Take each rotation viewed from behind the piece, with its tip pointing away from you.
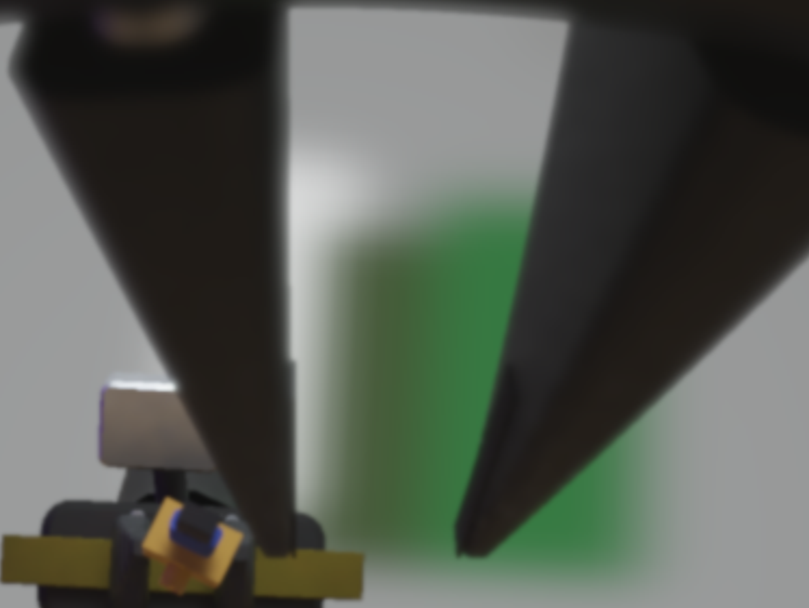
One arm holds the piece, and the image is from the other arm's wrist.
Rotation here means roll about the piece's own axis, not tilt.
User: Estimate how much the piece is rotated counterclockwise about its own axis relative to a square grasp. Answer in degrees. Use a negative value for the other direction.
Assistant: 23
